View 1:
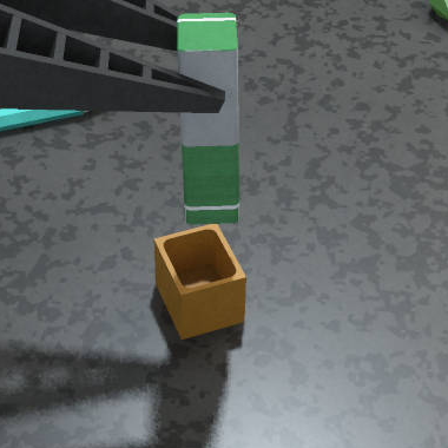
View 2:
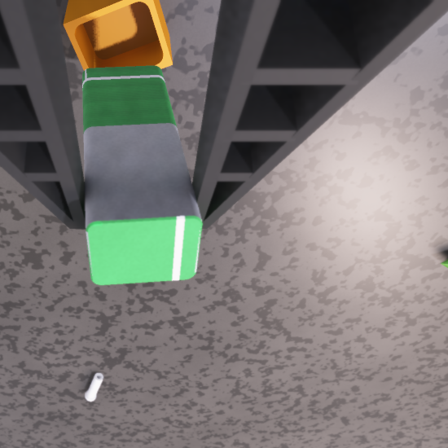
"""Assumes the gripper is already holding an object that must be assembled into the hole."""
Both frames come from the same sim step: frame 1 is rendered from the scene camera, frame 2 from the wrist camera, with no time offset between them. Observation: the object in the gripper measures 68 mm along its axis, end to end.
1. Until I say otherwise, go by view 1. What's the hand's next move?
Tilt the object's rear end 4.5 degrees toward the camera, pivoting on its tip. Roll it 19.8 degrees counterclockwise, as seen from its rear end. Shift the object 4.3 mm left and 1.3 mm toward the camera. Then slide it straight in.
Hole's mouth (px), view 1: [199, 257]
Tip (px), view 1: [211, 202]
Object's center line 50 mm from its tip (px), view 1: [208, 80]
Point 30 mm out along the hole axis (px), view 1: [199, 196]
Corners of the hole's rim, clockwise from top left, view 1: [160, 240], [213, 227], [239, 274], [184, 289]
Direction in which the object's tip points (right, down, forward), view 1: [0.02, 0.82, 0.57]
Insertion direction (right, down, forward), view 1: [-0.01, 0.78, 0.63]
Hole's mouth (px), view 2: [119, 45]
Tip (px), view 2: [122, 97]
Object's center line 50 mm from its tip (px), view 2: [136, 199]
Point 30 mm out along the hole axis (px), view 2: [118, 90]
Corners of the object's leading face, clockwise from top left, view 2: [81, 67], [162, 64], [160, 123], [86, 126]
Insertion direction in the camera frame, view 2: [-0.01, -0.77, 0.64]
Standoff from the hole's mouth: 25.6 mm
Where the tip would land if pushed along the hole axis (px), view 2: [123, 58]
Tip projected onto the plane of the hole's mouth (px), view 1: [211, 255]

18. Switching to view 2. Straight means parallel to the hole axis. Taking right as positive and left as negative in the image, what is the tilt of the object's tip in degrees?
-4.4°

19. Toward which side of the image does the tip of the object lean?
Left
